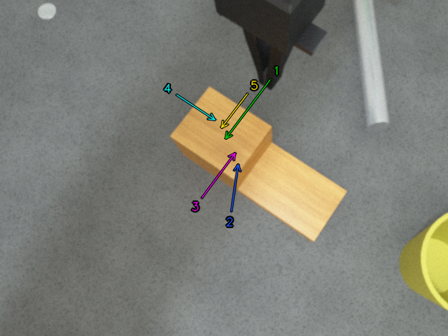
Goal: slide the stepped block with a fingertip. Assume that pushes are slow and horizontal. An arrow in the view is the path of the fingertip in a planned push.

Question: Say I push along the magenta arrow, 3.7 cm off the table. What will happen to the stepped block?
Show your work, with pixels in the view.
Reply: The push goes from (201, 197) to (235, 153).
In the view, it goes mostly up.
The center of mass is at (240, 153). Projected to the push's height, it's at (238, 147).
The push's line passes through the center of mass.
Pushing up, through the center of mass, slides it with almost no turn.
Answer: It slides along with almost no turn.
